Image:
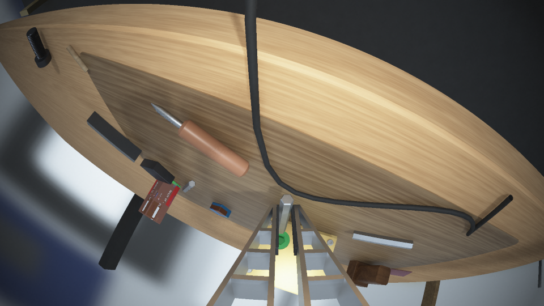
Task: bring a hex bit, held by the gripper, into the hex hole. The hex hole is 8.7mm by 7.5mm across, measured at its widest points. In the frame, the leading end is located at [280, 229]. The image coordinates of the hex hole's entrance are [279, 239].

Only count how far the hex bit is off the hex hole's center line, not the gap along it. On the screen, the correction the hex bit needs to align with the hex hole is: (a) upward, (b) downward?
(b) downward

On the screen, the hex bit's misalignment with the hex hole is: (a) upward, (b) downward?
(a) upward

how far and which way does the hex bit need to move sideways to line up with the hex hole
1.5 mm left

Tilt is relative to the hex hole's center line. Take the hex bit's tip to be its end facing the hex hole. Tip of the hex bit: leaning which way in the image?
Left

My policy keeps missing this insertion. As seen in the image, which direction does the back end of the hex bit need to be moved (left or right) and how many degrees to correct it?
Left, 6 degrees

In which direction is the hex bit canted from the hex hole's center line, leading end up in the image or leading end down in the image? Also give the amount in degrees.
6° down

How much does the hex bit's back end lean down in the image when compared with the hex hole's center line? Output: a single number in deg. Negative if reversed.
-6

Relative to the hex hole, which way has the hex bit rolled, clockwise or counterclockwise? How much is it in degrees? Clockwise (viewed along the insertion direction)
Unclear from this view: probably between 11° counterclockwise and 40° counterclockwise. A closer look or another angle would help.

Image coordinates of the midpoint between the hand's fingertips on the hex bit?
[285, 208]

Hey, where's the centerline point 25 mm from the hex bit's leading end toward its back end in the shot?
[283, 218]

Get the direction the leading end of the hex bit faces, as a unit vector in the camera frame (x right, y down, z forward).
[-0.04, 0.64, 0.77]

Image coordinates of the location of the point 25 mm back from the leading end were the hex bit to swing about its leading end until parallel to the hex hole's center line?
[279, 221]

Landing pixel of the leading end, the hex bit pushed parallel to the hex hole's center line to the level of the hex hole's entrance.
[281, 236]

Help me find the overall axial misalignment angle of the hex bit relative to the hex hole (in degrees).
8
